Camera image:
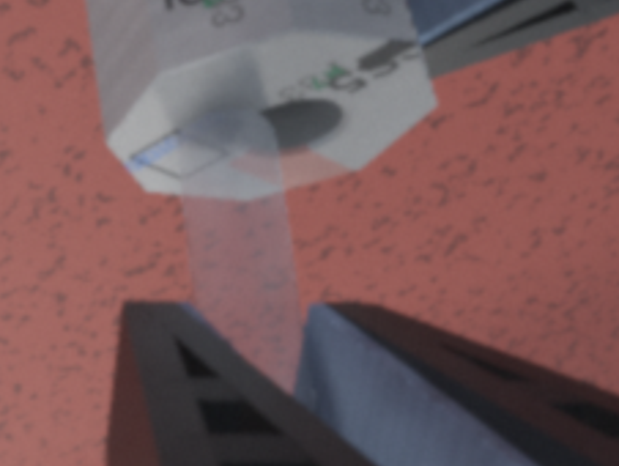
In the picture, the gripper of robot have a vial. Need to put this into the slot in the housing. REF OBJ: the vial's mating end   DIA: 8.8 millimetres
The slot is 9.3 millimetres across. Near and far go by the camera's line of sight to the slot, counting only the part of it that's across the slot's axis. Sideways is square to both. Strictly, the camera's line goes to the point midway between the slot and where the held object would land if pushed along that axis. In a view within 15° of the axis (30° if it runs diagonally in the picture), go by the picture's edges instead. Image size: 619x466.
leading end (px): (224, 132)
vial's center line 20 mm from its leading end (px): (247, 322)
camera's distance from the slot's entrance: 12.0 cm
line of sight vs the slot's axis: 60°

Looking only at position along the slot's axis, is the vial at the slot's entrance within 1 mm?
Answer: yes
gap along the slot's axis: 0.04 cm
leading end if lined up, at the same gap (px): (292, 132)
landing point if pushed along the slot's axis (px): (223, 128)

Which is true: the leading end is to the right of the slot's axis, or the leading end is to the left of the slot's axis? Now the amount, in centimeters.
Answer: left, 0.59 cm

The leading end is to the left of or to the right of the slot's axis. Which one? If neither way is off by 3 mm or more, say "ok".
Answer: left

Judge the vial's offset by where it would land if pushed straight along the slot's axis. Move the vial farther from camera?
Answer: Yes

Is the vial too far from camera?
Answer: No

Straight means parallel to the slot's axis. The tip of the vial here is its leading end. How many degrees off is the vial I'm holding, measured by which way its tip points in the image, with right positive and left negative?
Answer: 3°

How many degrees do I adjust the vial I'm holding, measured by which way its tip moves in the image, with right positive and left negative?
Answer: -3°
